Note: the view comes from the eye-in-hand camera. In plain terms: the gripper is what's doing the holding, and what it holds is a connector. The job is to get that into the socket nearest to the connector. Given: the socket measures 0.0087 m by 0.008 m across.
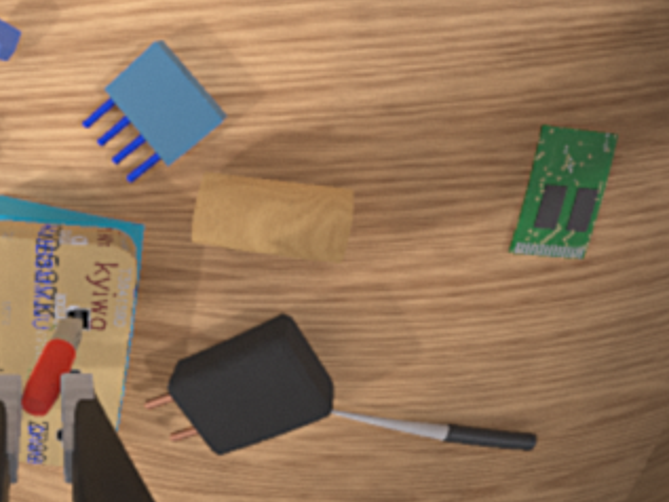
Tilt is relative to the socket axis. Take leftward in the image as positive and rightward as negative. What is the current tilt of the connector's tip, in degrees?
-11°
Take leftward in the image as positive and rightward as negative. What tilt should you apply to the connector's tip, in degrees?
11°
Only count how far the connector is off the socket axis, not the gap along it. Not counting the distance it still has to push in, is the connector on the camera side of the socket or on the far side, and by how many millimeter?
On the camera side, 4.7 mm.
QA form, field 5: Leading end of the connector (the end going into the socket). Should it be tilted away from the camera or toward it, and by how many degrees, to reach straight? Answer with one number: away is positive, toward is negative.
10°
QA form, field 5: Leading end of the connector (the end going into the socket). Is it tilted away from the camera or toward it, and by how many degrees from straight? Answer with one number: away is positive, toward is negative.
-10°
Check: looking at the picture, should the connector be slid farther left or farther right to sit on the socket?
Farther right
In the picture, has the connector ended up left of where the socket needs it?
Yes
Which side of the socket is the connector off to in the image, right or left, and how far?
Left, 1.6 mm
